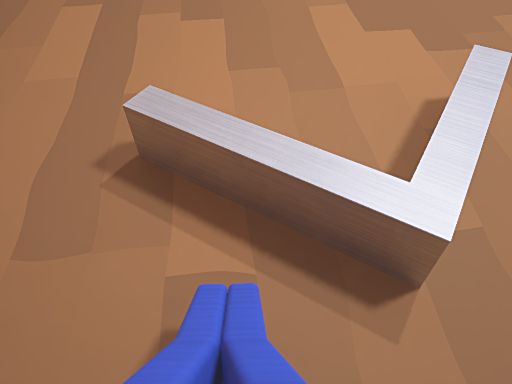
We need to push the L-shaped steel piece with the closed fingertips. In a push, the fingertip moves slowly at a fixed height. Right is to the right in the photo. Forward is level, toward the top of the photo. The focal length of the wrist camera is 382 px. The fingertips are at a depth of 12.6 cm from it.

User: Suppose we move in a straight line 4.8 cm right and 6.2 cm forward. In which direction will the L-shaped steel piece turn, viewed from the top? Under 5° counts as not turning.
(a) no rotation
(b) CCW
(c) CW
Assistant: a

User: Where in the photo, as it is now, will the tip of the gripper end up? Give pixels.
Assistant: (345, 171)

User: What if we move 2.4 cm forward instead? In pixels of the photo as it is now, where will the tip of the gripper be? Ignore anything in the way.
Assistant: (231, 245)
